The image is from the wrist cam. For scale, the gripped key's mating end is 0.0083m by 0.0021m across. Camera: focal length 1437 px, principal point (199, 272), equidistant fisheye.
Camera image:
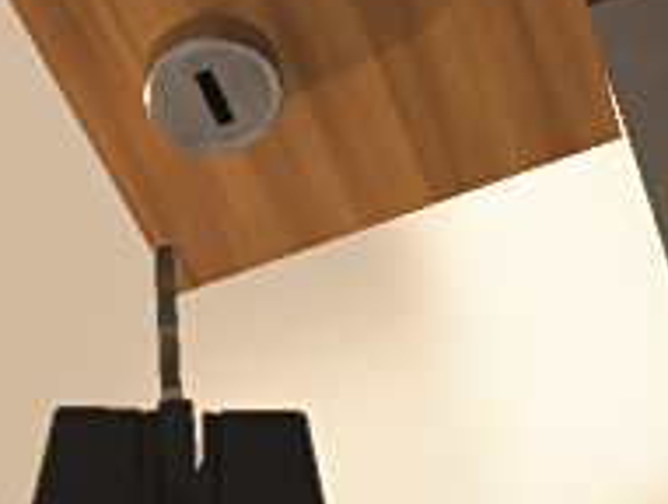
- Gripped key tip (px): (163, 249)
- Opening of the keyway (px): (214, 97)
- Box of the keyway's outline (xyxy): [193, 68, 236, 126]
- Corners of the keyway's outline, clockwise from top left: (193, 74), (210, 68), (236, 120), (219, 126)
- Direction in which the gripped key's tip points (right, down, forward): [-0.05, -0.60, 0.80]
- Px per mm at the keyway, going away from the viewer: 6.6
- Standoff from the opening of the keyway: 24.0 mm
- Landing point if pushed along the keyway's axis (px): (156, 131)
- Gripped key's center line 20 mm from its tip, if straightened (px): (169, 370)
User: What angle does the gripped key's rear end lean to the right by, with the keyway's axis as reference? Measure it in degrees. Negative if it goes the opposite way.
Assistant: 0
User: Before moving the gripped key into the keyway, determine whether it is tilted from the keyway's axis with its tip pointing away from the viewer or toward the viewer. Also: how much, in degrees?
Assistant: Away, 3°
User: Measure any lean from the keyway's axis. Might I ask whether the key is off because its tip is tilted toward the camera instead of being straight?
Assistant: No
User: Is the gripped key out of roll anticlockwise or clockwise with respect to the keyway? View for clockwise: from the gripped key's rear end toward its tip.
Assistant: Clockwise
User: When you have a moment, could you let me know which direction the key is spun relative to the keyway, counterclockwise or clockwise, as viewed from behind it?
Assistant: Clockwise
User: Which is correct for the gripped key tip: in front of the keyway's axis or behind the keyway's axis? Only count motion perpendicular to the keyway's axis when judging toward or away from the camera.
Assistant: Behind
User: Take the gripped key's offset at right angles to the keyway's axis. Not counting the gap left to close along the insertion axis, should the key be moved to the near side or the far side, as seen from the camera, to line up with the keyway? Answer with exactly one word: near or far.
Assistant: near
